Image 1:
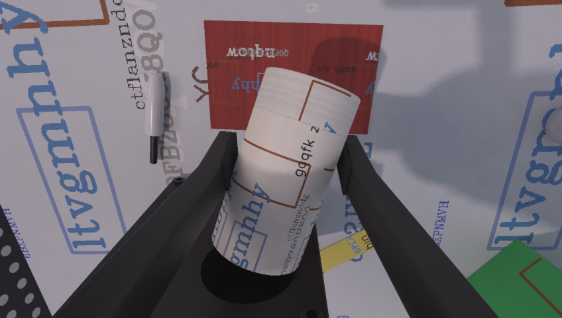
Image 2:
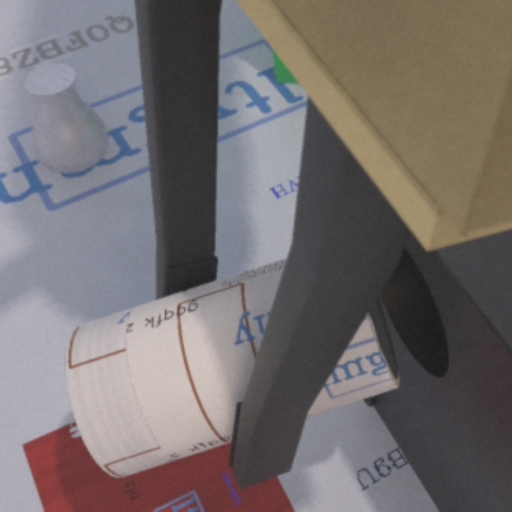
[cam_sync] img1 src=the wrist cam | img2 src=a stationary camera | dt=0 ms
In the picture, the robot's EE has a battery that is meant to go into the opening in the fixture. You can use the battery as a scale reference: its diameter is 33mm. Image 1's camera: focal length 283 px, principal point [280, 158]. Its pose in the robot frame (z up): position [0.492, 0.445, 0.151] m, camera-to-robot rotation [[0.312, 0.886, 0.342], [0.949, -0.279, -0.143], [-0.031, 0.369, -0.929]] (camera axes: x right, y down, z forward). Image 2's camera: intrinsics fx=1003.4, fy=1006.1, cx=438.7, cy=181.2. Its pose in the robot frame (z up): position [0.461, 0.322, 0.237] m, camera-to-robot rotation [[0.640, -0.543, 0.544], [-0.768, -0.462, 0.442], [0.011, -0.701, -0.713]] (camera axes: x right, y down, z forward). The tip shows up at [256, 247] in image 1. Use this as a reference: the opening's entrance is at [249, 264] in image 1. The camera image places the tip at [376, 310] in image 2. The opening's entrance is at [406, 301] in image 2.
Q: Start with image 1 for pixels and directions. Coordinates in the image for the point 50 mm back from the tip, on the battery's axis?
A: [302, 116]
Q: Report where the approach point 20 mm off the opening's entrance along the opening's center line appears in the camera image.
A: [248, 217]
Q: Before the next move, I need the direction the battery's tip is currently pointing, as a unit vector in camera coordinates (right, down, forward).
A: [-0.32, 0.94, 0.14]
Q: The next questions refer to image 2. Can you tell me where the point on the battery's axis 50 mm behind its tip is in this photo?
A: [151, 384]
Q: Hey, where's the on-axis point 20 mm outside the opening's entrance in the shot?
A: [321, 341]
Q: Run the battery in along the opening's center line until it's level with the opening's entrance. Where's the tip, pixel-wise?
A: [401, 299]
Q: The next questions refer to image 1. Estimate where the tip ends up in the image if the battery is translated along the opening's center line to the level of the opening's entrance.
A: [256, 260]
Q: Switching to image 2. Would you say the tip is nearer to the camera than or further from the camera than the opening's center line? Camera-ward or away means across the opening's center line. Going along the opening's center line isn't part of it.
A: further
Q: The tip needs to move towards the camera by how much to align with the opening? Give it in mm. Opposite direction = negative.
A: 3
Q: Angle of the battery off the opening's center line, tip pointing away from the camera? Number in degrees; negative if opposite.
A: -21
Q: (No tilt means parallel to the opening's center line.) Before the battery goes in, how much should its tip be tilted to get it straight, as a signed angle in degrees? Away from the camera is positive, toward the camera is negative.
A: +21°
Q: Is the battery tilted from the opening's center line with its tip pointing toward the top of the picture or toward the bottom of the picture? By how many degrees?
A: down, 7°
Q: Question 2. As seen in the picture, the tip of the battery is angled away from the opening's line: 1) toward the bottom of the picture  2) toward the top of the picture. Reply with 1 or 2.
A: 1
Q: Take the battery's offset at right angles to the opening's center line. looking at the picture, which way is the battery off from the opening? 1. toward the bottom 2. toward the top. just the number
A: 2
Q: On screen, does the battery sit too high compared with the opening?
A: Yes
